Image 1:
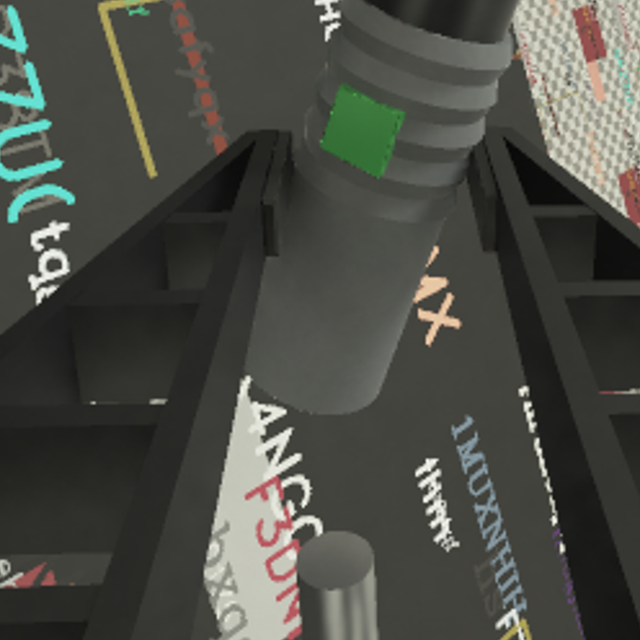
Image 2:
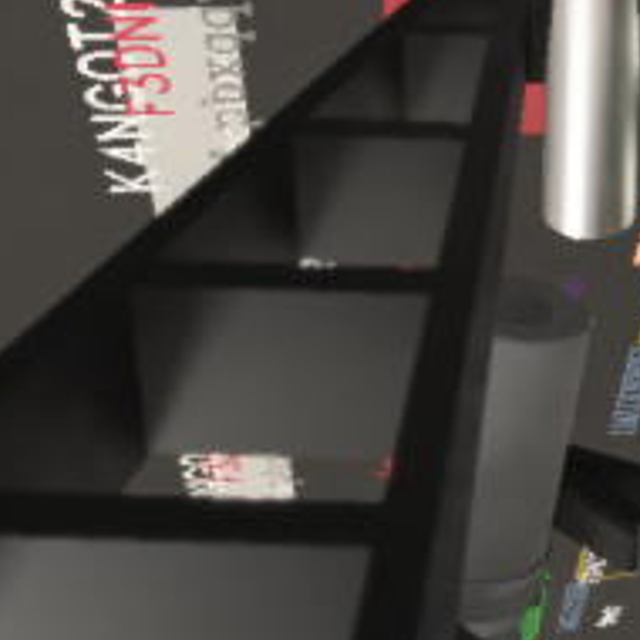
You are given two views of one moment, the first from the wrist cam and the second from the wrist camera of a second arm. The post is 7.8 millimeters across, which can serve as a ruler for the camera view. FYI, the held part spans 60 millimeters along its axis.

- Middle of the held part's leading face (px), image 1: (310, 366)
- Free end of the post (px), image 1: (334, 559)
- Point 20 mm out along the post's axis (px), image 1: (323, 389)
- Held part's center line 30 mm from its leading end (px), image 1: (399, 106)
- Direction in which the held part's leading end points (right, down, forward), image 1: [-0.31, 0.88, 0.36]
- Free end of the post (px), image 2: (588, 210)
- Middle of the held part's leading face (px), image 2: (513, 305)
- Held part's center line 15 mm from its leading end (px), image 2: (483, 455)
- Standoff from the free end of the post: 16 mm
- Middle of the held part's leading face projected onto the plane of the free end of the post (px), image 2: (514, 158)
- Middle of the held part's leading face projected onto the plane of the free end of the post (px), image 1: (319, 492)

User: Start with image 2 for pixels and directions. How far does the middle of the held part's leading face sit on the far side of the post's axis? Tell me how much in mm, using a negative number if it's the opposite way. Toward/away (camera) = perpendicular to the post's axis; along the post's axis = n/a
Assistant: 8

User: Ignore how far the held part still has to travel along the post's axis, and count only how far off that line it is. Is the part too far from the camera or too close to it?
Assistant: Too far from the camera, by 8 mm.

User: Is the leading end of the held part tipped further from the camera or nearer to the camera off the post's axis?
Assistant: Further

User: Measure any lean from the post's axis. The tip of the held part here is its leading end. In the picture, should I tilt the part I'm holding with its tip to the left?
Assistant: Yes

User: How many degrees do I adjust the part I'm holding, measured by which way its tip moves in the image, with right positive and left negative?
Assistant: -10.0°

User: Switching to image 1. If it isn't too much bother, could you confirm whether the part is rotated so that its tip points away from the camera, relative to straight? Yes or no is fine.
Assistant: Yes

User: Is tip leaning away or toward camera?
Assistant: away
